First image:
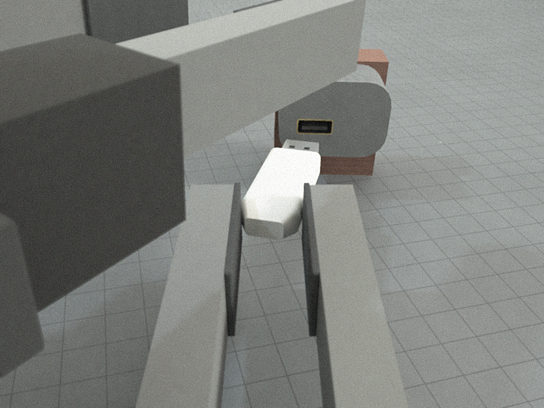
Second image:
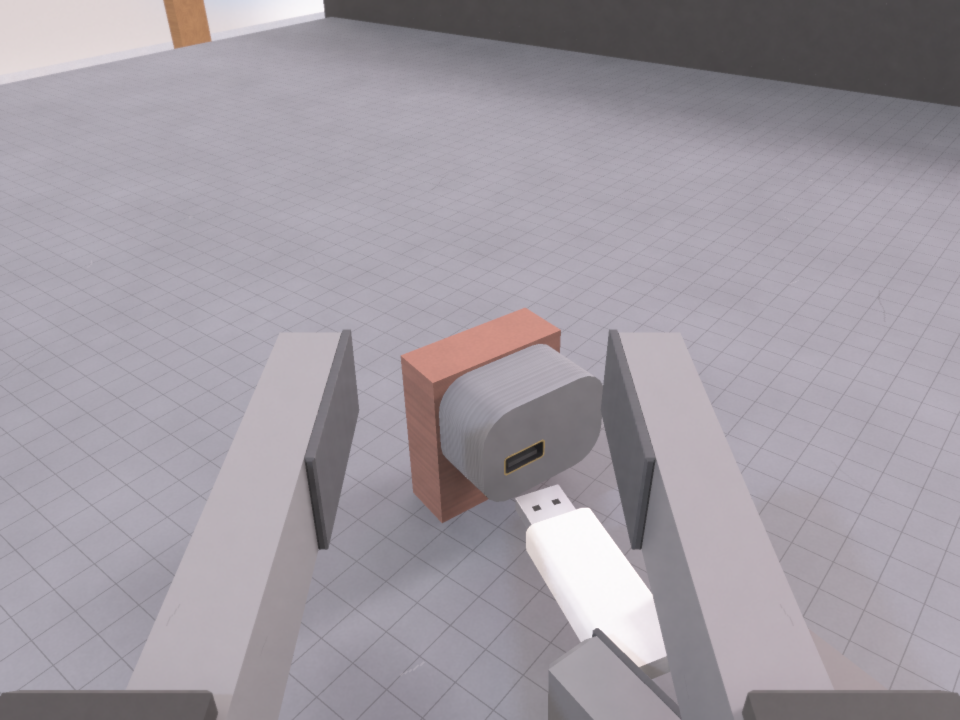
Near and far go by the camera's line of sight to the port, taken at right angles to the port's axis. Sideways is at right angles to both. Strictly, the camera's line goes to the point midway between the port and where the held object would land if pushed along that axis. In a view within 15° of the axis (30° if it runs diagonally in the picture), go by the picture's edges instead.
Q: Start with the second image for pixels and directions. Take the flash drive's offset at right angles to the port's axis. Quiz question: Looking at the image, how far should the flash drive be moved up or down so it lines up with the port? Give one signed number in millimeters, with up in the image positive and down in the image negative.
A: +5.7 mm
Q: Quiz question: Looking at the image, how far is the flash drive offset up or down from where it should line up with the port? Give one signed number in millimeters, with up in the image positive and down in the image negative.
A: -5.7 mm
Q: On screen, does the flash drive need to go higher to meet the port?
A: Yes
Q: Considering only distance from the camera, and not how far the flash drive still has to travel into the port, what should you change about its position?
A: Move it farther from the camera
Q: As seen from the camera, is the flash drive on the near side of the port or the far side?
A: near
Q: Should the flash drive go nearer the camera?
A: No
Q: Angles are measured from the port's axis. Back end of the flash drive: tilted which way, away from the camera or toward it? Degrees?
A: Toward the camera, 9°
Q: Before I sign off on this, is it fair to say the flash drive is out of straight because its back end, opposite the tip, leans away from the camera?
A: No
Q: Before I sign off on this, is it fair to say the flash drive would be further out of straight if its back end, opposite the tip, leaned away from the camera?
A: No
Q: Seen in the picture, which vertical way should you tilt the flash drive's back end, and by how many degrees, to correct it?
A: Up, 11°
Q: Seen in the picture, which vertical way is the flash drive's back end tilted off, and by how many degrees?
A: Down, 11°
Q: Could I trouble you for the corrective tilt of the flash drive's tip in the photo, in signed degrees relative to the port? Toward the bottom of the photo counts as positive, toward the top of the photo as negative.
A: +11°
